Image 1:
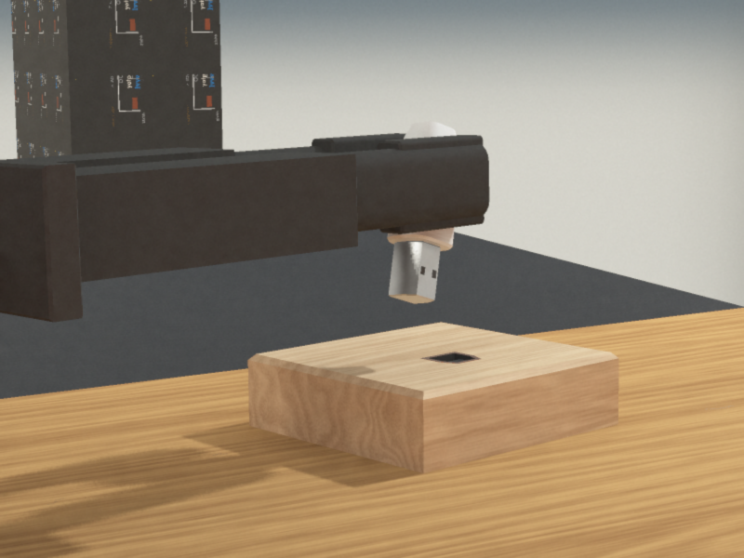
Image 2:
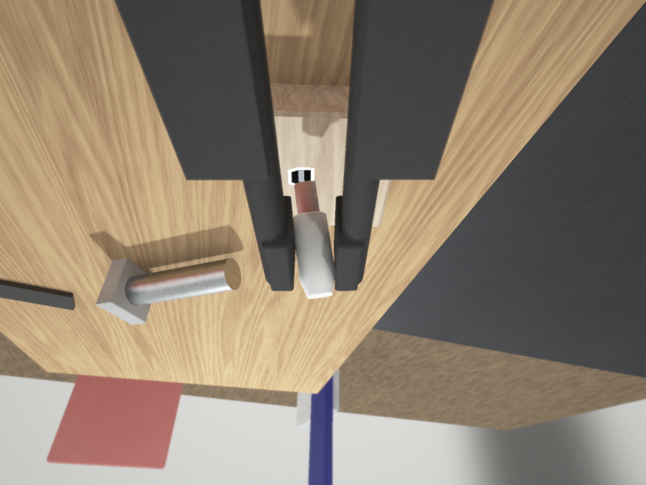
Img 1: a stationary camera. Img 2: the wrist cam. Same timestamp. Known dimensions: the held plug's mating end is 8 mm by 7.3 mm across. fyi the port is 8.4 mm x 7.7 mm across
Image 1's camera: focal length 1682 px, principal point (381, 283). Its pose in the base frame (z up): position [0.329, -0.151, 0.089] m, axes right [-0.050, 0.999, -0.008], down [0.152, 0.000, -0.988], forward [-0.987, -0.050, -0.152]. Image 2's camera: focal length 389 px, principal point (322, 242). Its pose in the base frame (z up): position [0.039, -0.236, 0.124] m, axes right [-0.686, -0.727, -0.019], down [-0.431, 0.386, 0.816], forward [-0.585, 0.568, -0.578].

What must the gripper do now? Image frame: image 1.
Tilt the held plug's back end 6° left and 20° to the near side, pivoting on its tip. Move the held plug 8.7 mm right and 5.4 mm to the far side. Then guide it straight in.
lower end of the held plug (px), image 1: (413, 299)
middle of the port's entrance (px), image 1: (453, 358)
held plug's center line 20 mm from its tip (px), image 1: (423, 209)
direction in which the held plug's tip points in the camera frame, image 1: [-0.11, 0.97, -0.19]
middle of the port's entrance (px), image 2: (301, 177)
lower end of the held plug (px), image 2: (304, 186)
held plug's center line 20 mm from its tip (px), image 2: (312, 241)
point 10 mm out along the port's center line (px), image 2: (299, 196)
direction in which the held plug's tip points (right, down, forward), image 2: [-0.14, -0.95, 0.28]
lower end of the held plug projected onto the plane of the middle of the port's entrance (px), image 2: (306, 158)
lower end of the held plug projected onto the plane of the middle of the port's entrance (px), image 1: (413, 363)
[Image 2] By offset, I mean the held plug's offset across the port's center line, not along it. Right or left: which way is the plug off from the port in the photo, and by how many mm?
Right, 1.5 mm
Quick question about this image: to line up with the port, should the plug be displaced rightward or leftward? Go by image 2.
It should be displaced leftward.
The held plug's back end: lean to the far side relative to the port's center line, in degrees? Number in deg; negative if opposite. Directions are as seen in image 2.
+18
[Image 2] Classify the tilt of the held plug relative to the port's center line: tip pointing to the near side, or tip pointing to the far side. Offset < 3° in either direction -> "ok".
near side
